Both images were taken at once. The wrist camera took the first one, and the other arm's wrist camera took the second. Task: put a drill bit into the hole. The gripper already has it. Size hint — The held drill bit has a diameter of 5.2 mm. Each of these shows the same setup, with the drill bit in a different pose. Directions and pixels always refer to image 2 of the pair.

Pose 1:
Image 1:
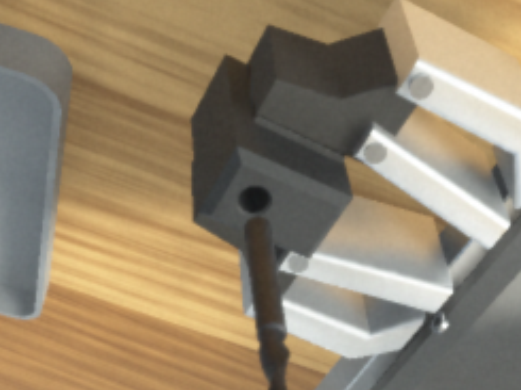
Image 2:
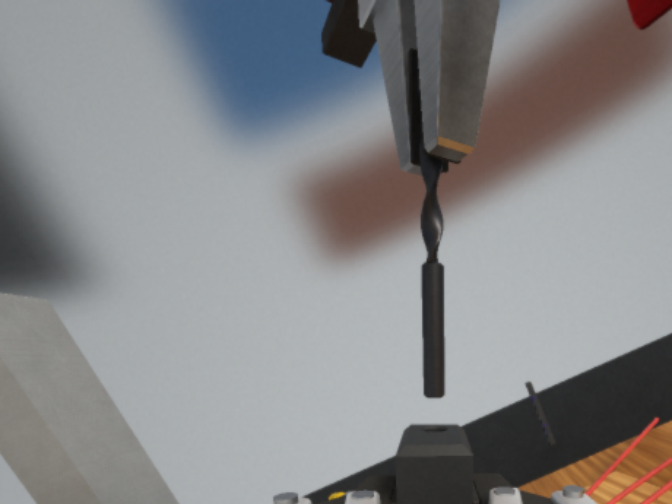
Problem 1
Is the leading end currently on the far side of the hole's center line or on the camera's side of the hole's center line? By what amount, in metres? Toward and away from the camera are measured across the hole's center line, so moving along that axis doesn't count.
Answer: 0.0000 m
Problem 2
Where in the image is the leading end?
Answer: [434, 397]
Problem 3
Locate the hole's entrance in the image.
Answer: [434, 428]

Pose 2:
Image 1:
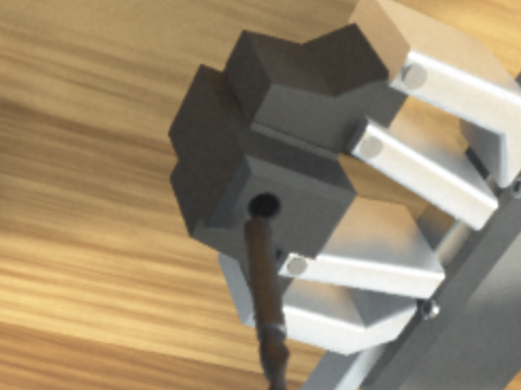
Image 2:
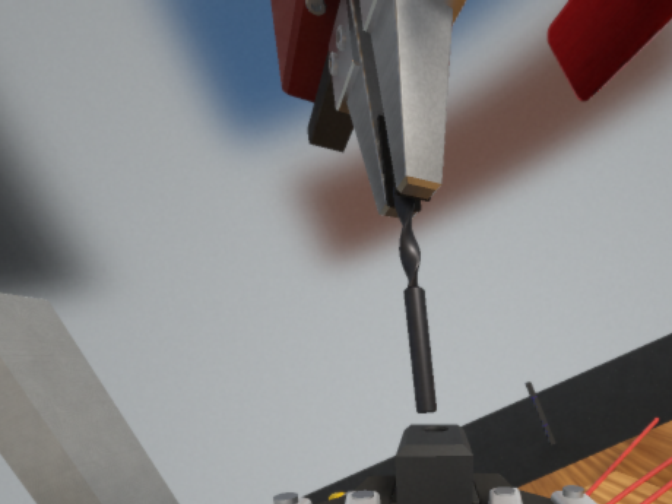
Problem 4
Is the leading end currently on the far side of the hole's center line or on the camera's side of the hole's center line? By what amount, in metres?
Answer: Far side, 0.0015 m
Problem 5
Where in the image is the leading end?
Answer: [427, 412]
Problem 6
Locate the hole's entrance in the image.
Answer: [434, 428]
